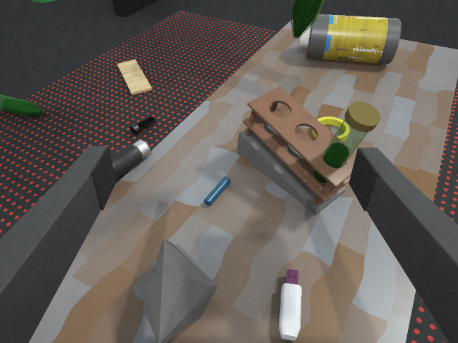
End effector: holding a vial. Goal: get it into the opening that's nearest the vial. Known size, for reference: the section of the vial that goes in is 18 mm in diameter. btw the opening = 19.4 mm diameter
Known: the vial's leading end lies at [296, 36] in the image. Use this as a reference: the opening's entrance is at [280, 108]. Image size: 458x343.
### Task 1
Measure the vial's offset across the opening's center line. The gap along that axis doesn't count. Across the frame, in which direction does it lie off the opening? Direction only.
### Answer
left
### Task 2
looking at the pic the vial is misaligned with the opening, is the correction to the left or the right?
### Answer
to the right
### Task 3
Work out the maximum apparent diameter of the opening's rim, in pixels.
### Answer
23 px
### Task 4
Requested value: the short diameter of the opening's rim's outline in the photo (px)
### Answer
16 px
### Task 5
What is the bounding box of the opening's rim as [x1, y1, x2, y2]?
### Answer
[269, 100, 291, 117]
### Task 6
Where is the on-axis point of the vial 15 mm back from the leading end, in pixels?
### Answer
[303, 16]
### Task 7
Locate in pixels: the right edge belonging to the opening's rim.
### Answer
[291, 112]
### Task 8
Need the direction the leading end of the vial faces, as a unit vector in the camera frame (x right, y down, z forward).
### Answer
[-0.13, 0.55, 0.83]
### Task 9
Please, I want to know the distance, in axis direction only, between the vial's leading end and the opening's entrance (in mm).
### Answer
69 mm
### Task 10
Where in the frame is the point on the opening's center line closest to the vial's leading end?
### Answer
[305, 38]
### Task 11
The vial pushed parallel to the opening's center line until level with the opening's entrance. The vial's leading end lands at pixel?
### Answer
[272, 107]
